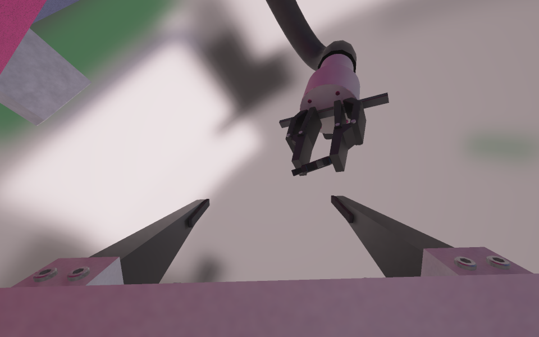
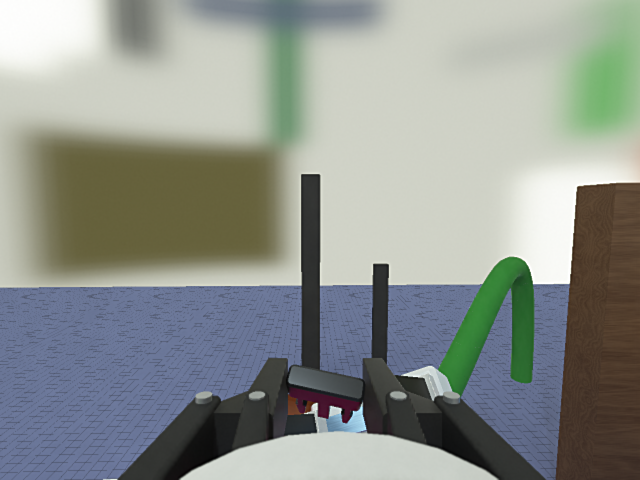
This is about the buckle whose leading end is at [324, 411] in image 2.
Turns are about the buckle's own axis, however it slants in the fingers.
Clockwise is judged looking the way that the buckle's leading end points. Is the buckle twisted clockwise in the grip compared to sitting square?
yes
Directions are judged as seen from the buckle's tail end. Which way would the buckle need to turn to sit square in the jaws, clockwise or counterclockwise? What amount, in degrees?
counterclockwise, 12°
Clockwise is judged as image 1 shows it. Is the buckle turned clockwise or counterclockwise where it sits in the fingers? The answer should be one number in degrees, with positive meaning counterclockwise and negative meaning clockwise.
12
